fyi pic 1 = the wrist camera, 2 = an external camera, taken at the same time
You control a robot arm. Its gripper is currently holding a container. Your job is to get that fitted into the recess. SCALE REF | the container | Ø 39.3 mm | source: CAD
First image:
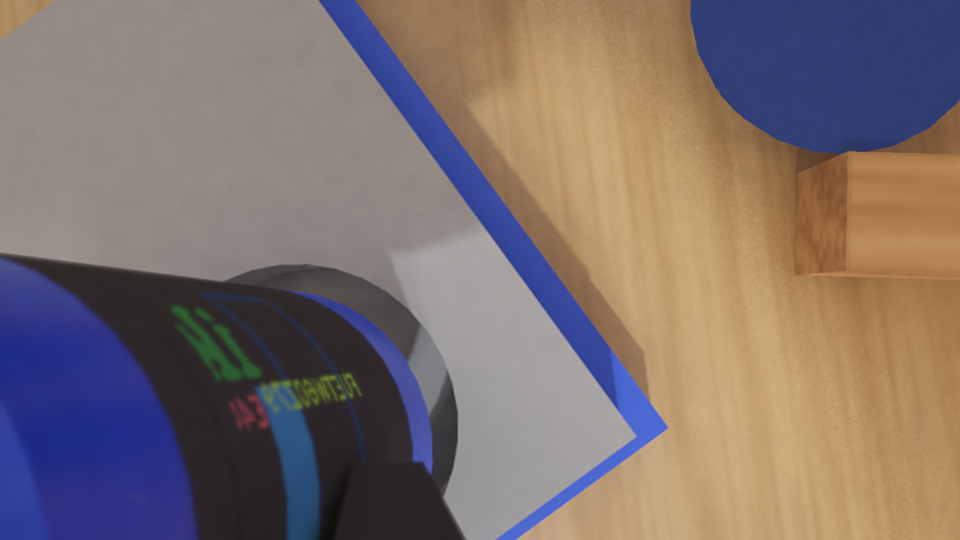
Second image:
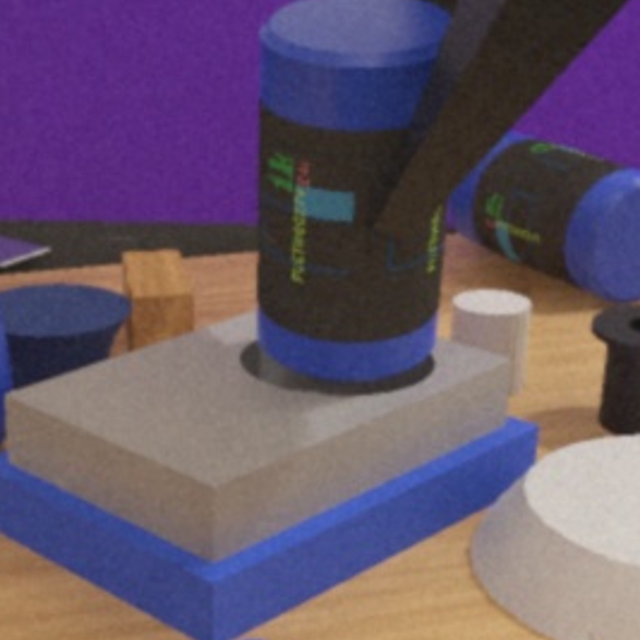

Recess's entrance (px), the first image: [294, 427]
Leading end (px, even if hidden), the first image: [285, 446]
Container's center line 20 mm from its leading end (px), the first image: [207, 470]
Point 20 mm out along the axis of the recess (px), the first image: [252, 453]
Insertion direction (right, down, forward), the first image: [0.02, 0.04, 1.00]
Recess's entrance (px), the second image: [336, 359]
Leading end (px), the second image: [345, 340]
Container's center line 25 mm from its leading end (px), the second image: [350, 238]
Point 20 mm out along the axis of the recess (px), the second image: [340, 273]
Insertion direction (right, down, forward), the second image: [0.02, 0.92, 0.40]
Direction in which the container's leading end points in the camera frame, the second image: [0.04, 0.83, 0.56]
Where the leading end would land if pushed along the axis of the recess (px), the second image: [344, 359]
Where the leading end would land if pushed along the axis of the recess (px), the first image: [294, 441]
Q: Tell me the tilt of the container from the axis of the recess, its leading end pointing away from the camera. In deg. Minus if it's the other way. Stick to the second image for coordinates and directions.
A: 10.2
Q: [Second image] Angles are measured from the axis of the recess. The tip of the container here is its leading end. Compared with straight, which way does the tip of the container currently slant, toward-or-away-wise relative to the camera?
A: Away from the camera
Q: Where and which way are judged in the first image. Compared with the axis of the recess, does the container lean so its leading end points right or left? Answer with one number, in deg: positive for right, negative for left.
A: 10.0
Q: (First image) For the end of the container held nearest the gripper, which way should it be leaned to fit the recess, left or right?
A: right
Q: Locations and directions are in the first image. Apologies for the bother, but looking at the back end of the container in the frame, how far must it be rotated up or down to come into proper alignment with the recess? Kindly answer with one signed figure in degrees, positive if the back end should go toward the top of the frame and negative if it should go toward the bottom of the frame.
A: -2.3°
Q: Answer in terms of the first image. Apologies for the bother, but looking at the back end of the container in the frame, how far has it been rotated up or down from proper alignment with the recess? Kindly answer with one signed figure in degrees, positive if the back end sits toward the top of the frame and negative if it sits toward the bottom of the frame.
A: +2.3°
